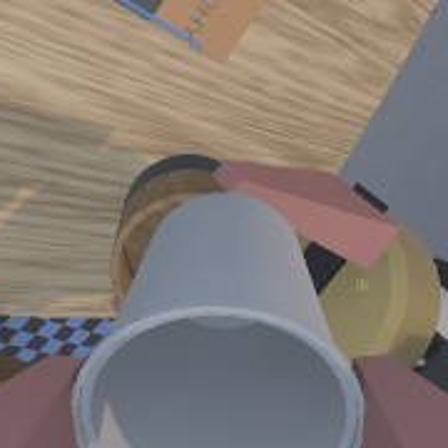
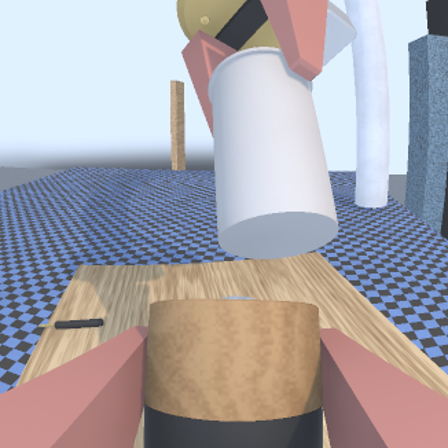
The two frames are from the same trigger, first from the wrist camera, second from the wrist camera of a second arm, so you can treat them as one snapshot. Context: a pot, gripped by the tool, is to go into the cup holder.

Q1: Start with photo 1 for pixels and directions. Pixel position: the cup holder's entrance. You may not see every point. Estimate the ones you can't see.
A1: (193, 272)

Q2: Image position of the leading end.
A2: (224, 264)

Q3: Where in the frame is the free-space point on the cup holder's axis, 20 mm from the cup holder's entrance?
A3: (196, 303)

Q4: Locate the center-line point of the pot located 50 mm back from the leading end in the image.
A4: (219, 376)

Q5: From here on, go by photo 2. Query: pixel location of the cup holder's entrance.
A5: (234, 310)

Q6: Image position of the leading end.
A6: (279, 239)

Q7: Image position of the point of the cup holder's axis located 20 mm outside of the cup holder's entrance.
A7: (234, 243)

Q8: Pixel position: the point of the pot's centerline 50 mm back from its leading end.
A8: (264, 116)

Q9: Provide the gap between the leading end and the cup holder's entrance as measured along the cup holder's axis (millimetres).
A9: 21.9 mm

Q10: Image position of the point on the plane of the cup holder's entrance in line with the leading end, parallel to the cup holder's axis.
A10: (281, 310)

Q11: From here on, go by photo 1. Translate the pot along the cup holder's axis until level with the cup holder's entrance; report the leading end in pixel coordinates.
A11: (218, 233)

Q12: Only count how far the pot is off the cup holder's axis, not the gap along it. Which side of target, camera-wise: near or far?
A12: Near.

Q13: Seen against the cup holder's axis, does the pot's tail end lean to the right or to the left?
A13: Left

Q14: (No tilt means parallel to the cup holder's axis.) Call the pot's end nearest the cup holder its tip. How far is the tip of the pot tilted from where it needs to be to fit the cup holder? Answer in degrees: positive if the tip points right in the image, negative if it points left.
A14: +6°

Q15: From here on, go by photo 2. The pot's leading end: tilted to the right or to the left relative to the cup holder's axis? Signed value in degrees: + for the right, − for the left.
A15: 4

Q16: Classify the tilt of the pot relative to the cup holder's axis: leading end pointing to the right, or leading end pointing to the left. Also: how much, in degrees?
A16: Right, 4 degrees

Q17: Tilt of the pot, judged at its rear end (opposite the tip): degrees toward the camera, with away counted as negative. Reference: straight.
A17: -4°

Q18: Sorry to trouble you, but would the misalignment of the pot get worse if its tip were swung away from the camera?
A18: No
